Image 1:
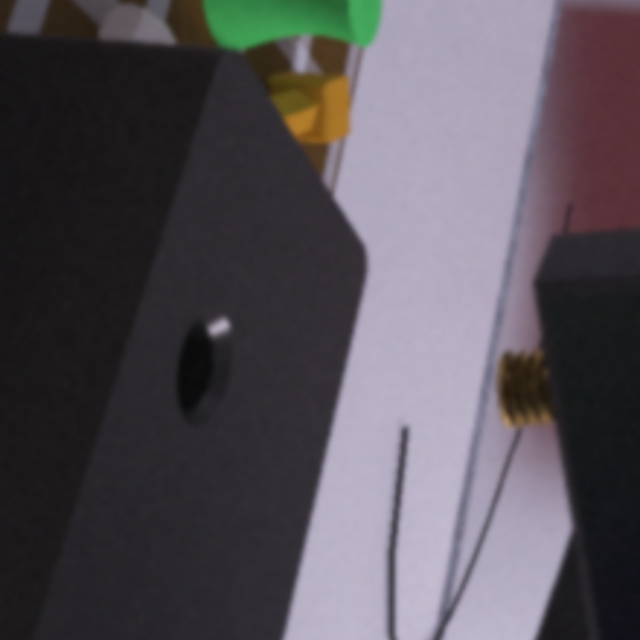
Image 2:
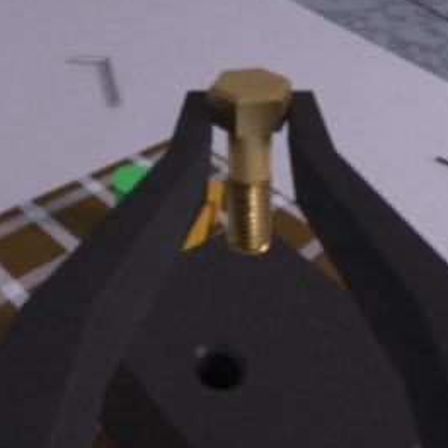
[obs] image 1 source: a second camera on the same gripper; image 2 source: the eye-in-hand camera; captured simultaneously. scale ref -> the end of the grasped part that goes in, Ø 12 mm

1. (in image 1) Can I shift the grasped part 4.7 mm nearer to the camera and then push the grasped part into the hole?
Not yet. Swing the grasped part's rear end 8° toward the bottom of the picture and 2° further from the camera, pivoting on its leading end. Then make that move, and push it straight in.
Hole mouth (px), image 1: (205, 367)
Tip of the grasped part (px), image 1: (505, 389)
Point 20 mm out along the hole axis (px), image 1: (341, 377)
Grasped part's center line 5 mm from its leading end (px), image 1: (538, 387)
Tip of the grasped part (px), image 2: (249, 241)
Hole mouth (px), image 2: (219, 365)
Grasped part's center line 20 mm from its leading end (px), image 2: (249, 178)
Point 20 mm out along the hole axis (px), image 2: (228, 314)
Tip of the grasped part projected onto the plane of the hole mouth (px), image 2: (227, 355)
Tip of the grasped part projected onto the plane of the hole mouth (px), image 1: (220, 368)
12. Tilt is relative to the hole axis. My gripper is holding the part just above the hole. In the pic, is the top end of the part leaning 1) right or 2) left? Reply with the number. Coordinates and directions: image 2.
2
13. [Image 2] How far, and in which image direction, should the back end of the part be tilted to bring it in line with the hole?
9° to the right
